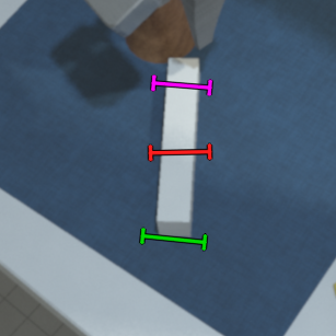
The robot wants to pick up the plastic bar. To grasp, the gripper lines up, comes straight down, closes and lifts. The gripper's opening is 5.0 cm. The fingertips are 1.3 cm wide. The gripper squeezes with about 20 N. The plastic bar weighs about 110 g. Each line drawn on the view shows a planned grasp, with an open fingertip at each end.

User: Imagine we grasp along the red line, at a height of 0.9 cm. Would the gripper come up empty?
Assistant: No
